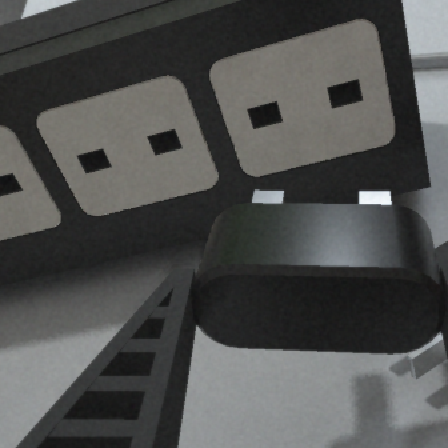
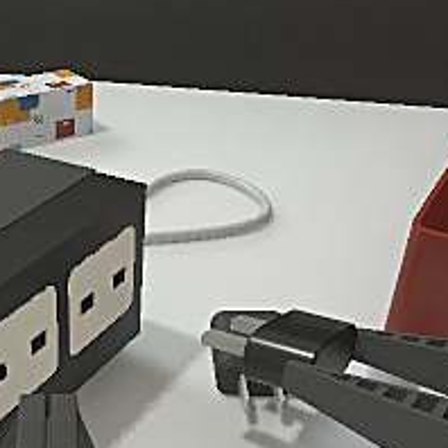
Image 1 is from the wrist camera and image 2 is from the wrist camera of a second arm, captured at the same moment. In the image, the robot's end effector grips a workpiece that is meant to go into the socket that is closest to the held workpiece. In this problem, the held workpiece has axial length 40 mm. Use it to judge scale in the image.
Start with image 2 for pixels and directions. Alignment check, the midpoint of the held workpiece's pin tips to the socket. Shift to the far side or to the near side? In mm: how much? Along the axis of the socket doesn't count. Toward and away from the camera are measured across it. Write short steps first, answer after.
Image 2: leading end at x=220, y=328, socket at x=103, y=290
Image 1: leading end at x=321, y=198, socket at x=304, y=104
Let g be the gap along the axis, d the offset away from image 2's camera, and s the offset downward in image 2
s ≈ 0.4 mm
In image 2 it looks 42.0 mm out along the axis: 0.89 g + 0.45 d = 42.0
In image 1 it looks 2.8 mm across the axis (right is positive): 0.93 d - 0.37 s = 2.8
Solving: g = 45.6 mm, d = 3.2 mm
Answer: 3.2 mm to the near side

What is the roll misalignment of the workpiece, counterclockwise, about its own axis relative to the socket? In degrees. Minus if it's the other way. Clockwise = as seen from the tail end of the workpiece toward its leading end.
-14

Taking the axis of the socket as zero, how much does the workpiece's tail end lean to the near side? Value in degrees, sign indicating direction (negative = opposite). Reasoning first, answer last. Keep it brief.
If it were straight, the workpiece would be seen about 71° from end-on
It's seen about 67° from end-on
Its tail end leans 71 - 67 = 4° to the near side, so its leading end points to the far side
Answer: 4

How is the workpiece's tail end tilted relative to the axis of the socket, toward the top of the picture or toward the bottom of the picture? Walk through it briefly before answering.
Leading end at x=220, y=328
30 mm back along its center line: x=304, y=351
If it were straight, that would be at x=304, y=355
The difference has a component of 3.2 px toward the top of the picture
At about 3.12 px/mm, that's 3.2 / 3.12 = 1.0 mm
Its tail end leans asin(1.0 / 30) = 2° that way, so its leading end points toward the bottom of the picture
Answer: Up

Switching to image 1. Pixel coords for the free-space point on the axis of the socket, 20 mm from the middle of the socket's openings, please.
x=305, y=138

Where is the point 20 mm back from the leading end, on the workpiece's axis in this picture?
x=318, y=248

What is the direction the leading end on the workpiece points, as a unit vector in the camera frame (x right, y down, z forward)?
[0.11, -0.57, 0.81]

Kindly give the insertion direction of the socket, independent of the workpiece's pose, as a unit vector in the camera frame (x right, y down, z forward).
[0.05, -0.62, 0.78]

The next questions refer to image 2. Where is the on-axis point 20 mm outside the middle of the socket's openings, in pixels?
x=151, y=305

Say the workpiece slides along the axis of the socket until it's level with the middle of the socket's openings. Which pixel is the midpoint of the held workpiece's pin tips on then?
x=106, y=292

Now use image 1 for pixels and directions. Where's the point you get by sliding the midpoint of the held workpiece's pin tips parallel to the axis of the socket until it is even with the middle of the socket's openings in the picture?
x=315, y=109
